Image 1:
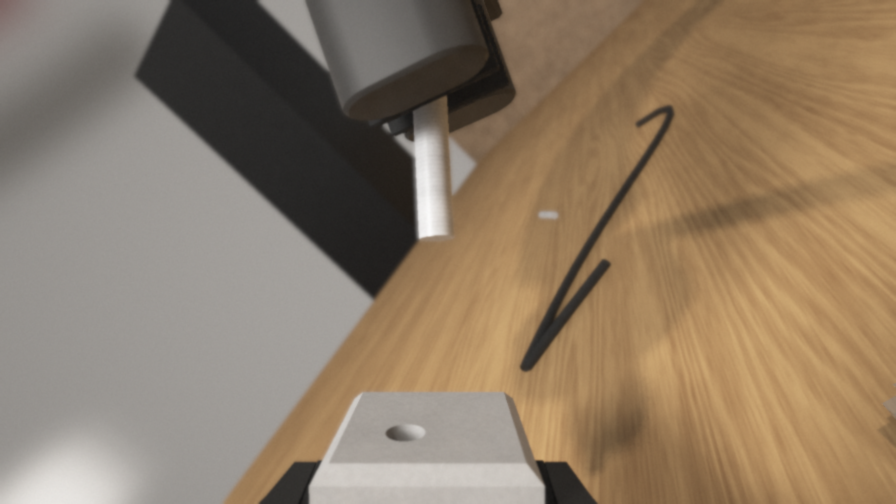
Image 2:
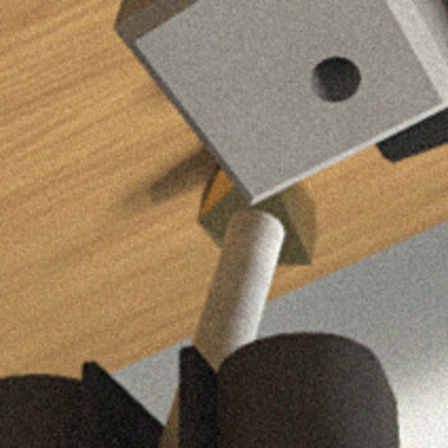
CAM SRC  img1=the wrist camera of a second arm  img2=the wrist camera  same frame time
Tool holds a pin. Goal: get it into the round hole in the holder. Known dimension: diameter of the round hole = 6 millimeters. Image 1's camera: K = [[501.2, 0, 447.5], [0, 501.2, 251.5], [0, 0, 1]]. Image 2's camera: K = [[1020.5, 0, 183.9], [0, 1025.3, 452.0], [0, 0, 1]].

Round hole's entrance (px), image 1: (405, 432)
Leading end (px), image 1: (436, 238)
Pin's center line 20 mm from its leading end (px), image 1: (430, 117)
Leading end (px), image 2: (256, 229)
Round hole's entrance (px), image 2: (335, 79)
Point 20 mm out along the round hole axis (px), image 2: (330, 184)
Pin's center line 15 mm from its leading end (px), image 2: (220, 349)
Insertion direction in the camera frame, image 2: [0.12, -0.78, 0.62]
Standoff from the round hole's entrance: 29 mm
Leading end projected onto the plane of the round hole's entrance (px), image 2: (274, 72)
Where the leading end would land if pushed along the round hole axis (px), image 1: (437, 417)
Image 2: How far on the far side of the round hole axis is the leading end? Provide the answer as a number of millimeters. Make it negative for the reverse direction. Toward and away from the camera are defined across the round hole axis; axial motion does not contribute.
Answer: -1
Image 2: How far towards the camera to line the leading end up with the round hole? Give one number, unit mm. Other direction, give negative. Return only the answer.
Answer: -1
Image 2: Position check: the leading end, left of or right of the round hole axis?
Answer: Left
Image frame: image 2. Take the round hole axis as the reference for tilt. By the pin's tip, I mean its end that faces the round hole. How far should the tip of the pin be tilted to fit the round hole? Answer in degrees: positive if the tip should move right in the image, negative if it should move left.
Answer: -9°
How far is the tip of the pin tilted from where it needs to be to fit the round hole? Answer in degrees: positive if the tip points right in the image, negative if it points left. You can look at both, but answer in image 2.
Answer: +9°
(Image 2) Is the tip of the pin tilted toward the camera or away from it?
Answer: toward
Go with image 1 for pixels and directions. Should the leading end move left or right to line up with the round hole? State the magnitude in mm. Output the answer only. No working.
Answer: Left, 5 mm
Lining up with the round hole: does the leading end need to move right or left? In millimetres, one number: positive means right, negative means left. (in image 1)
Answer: -5
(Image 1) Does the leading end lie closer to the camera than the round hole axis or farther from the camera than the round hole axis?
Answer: Farther
